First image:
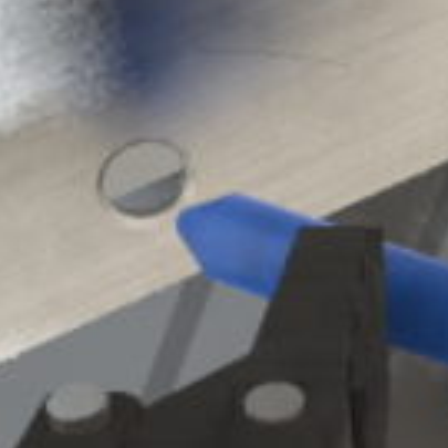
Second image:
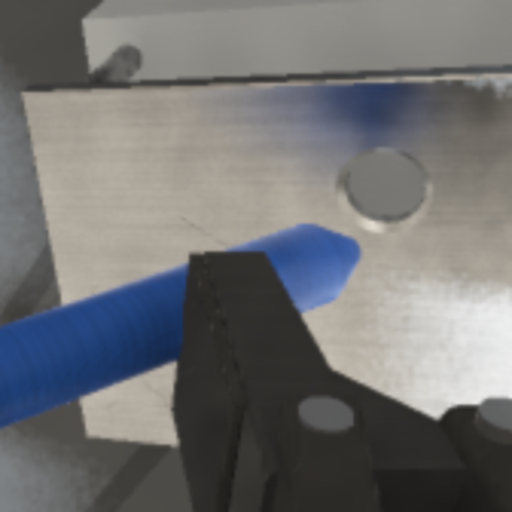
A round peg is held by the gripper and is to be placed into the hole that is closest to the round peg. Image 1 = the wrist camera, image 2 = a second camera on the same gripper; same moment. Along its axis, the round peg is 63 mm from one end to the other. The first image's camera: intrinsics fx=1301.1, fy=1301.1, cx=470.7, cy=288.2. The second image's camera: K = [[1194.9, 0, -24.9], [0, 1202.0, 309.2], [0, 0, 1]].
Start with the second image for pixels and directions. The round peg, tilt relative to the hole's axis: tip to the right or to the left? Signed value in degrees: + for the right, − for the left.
33

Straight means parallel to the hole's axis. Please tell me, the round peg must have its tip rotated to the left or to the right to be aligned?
To the left.

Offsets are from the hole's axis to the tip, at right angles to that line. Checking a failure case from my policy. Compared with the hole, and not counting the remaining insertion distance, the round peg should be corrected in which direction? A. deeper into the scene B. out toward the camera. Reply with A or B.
B

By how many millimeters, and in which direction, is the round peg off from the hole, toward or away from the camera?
2.1 mm away from the camera
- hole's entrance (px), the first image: [147, 184]
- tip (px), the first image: [186, 222]
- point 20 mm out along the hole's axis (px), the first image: [192, 265]
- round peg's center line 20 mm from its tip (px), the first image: [328, 272]
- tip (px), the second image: [350, 250]
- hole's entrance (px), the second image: [383, 191]
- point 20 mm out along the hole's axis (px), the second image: [353, 263]
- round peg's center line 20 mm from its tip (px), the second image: [226, 295]
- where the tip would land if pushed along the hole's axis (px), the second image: [371, 201]
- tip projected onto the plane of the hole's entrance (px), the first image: [155, 168]

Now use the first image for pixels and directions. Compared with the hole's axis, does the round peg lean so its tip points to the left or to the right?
left
